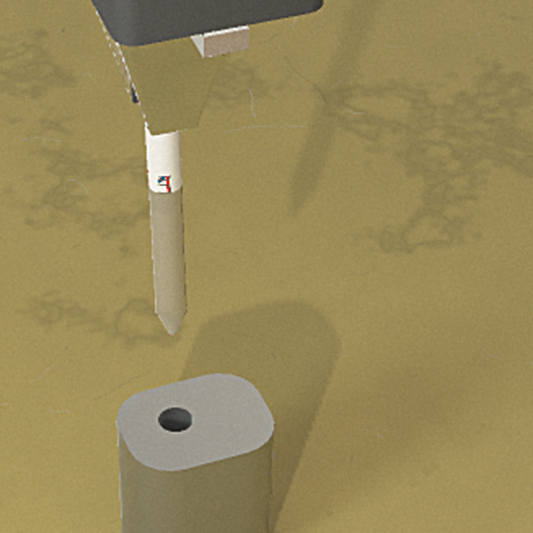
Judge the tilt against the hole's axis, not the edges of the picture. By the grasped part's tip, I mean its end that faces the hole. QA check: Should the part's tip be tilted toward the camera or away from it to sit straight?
The tip should be tilted 4.1° away from the camera.
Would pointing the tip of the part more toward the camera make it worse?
Yes
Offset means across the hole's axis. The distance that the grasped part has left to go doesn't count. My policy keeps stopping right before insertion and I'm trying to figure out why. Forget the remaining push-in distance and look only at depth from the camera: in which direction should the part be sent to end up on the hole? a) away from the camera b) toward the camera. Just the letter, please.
b
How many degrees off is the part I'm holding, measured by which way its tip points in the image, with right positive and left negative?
1.6°
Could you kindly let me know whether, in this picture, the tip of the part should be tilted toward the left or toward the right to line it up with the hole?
The tip should be tilted toward the left.
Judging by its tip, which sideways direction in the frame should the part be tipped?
Left
